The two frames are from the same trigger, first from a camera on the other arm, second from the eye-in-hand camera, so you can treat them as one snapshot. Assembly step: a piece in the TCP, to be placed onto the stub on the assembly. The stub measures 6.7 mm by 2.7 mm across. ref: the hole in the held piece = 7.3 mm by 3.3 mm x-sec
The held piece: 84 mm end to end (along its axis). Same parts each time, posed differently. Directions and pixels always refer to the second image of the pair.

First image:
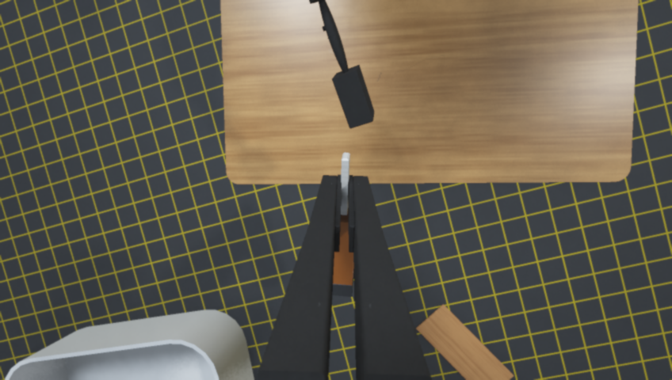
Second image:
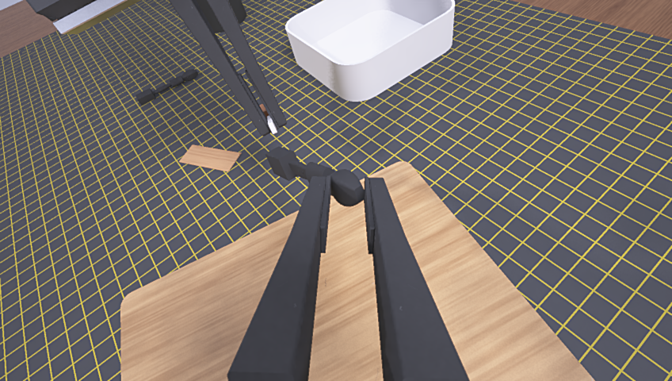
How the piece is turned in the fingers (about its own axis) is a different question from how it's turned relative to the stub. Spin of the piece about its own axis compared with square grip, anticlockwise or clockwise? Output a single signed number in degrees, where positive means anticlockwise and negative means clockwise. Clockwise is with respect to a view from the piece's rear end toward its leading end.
23
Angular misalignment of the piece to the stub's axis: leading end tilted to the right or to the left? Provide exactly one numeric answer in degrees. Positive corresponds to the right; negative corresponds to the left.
-20
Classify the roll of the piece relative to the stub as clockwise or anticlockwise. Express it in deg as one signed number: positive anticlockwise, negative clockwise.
-2
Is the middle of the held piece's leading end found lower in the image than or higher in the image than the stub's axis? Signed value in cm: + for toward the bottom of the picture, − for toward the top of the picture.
1.69
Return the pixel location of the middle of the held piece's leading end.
(276, 160)
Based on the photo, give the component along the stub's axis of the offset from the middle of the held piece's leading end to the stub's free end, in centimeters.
0.90 cm

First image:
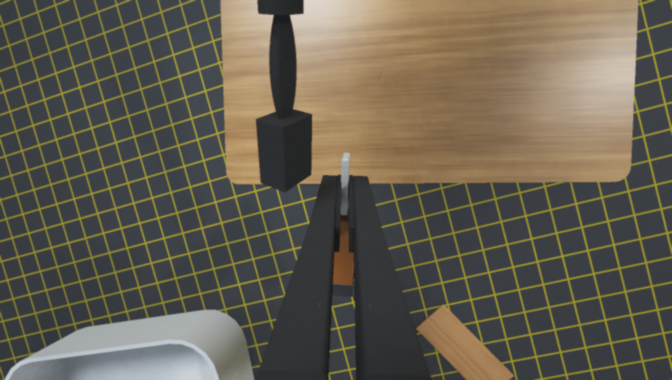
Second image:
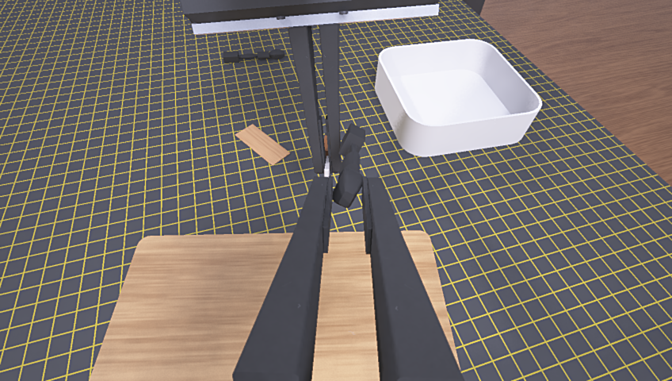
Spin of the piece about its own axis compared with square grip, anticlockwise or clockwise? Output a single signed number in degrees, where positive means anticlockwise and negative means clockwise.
-26
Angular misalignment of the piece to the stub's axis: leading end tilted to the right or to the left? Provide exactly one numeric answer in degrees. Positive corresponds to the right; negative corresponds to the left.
3
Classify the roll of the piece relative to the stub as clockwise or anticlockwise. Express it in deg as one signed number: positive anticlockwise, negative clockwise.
-26
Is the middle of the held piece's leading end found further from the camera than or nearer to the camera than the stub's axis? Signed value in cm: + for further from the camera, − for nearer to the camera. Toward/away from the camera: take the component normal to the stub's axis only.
-2.82
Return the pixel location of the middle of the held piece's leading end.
(352, 136)
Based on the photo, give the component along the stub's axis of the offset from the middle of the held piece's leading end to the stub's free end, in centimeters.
0.30 cm

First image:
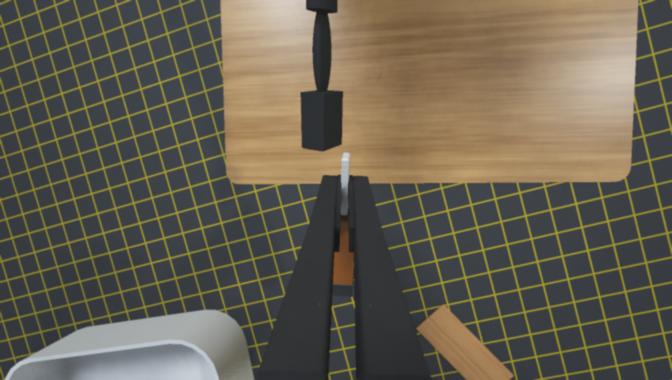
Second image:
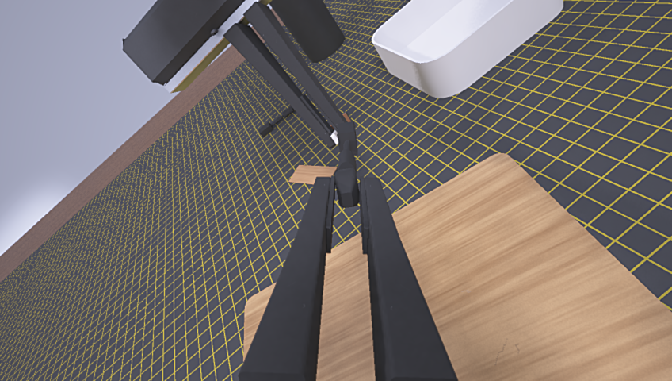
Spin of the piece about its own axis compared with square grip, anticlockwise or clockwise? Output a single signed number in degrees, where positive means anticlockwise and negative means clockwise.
10
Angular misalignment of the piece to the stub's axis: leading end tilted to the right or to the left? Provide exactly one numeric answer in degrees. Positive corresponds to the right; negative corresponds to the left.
-5
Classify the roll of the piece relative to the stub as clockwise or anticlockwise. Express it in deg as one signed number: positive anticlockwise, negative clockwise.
-26
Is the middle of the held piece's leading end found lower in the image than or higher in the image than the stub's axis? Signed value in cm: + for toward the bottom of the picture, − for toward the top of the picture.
-0.47
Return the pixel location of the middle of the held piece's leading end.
(347, 133)
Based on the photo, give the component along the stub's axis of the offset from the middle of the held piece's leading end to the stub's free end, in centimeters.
0.30 cm

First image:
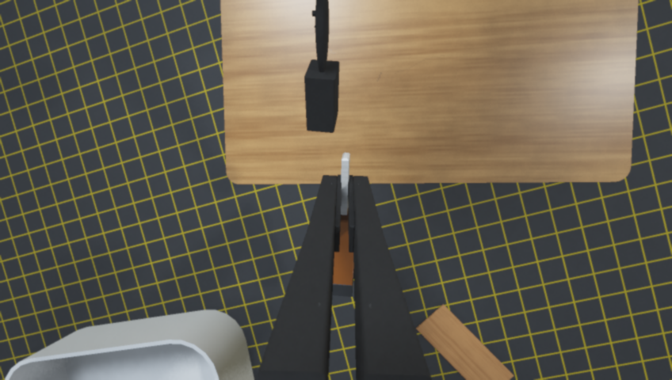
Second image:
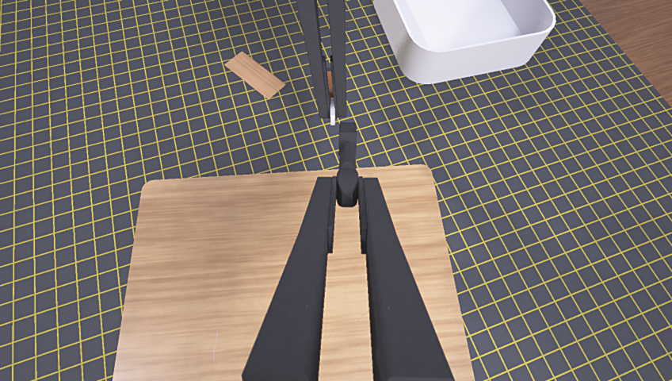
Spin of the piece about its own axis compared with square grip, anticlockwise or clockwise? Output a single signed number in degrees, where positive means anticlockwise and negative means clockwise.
0
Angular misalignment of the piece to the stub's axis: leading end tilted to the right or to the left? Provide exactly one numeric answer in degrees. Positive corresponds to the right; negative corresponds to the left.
2
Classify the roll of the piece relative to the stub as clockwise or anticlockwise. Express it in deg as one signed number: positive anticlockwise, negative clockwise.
-1
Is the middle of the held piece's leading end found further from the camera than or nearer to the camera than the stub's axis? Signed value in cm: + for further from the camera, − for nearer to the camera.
0.15
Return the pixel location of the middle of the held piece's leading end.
(347, 133)
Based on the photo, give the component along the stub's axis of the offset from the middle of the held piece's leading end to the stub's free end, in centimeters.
1.26 cm

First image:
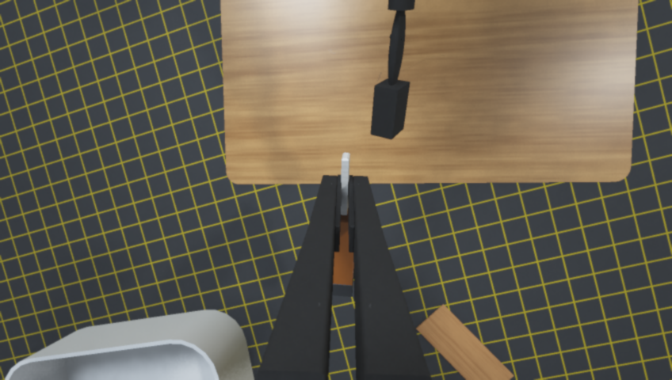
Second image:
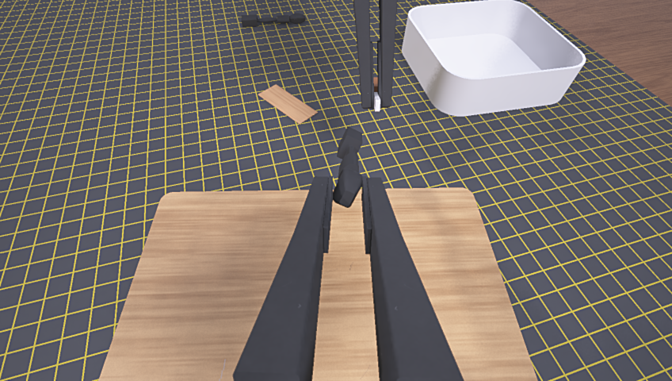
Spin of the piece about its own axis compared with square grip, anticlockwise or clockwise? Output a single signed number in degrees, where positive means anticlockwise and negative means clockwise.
-24
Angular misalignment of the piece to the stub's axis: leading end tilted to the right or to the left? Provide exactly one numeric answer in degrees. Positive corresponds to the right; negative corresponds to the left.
1
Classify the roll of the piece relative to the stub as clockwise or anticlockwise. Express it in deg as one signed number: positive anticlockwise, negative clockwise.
-24
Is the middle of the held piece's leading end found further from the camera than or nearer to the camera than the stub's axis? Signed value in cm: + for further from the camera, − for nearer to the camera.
1.68
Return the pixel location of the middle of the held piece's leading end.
(350, 139)
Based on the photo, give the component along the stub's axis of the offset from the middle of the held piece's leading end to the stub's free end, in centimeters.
0.31 cm
